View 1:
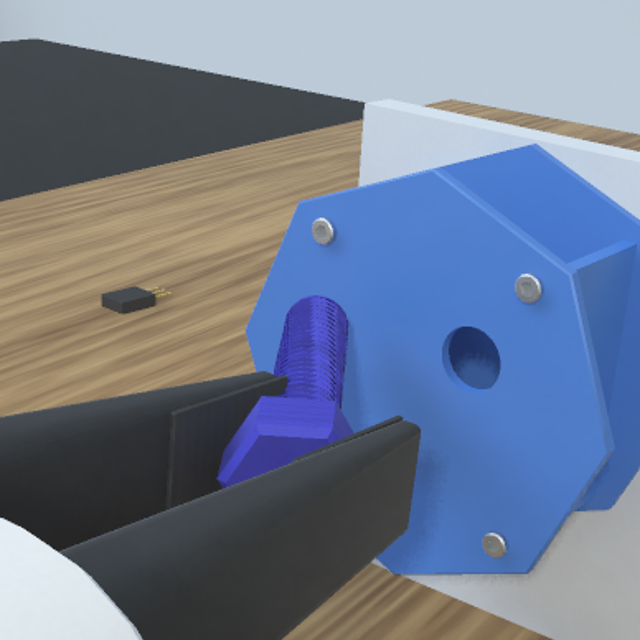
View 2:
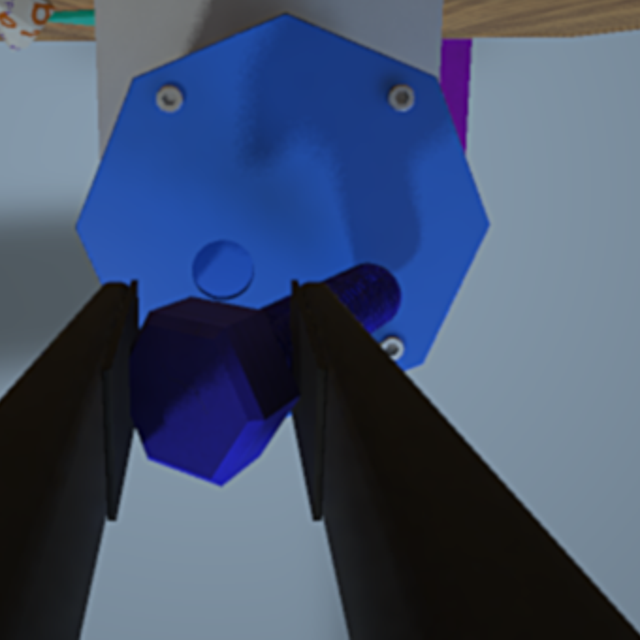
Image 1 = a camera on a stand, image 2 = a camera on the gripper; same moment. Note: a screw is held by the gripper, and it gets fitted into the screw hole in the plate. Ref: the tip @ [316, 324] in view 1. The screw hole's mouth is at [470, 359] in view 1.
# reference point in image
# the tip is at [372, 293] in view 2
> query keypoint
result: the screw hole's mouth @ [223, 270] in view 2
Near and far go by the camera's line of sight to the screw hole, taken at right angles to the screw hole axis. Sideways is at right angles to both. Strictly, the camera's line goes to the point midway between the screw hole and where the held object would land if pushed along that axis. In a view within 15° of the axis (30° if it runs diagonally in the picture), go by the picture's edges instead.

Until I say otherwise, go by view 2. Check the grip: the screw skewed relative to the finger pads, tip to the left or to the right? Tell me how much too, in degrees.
34° right
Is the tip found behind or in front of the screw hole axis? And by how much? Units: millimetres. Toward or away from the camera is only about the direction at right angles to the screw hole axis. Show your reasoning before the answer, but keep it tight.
View 2: tip at [372, 293], screw hole at [223, 270]
View 1: tip at [316, 324], screw hole at [470, 359]
Let g be the gap along the axis, d the offset away from view 2's camera, and s the offset to the right in view 2
s ≈ 24.9 mm
In view 2 it looks 6.3 mm out along the axis: 0.28 g + 0.91 d - 0.31 s = 6.3
In view 1 it looks 22.7 mm out along the axis: 0.57 g - 0.21 d + 0.79 s = 22.7
Solving: g = 9.9 mm, d = 12.4 mm
So: 12.4 mm behind
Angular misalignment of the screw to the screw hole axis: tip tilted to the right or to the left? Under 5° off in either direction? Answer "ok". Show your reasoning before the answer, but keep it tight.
Tip at [372, 293]
50 mm back along its center line: [227, 373]
If it were straight, that would be at [472, 427]
The difference has a component of 204.9 px to the left
At about 8.21 px/mm, that's 204.9 / 8.21 = 25.0 mm
Its rear end leans asin(25.0 / 50) = 30° that way, so its tip points to the right
So: Right
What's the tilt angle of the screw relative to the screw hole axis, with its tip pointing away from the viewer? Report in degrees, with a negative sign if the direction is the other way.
+18
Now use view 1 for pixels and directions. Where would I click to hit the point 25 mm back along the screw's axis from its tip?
[307, 381]
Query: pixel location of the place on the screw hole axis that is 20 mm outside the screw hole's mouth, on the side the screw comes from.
[409, 389]
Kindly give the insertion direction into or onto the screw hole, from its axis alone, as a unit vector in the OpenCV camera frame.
[0.55, -0.30, 0.78]
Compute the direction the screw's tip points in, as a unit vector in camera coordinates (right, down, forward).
[-0.01, -0.47, 0.88]
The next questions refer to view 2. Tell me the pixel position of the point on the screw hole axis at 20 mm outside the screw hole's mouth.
[225, 302]
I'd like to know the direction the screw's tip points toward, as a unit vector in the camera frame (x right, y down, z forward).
[0.56, -0.08, 0.83]
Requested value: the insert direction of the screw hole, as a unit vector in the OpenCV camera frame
[-0.01, -0.16, 0.99]
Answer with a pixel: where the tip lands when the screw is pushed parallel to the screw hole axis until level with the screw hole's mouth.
[360, 278]
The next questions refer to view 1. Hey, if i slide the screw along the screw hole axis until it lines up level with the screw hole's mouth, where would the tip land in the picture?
[348, 312]
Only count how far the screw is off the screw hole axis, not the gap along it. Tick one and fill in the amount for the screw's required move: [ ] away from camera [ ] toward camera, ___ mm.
Toward camera, 22.0 mm
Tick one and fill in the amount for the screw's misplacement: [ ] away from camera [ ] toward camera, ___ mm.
Away from camera, 22.0 mm
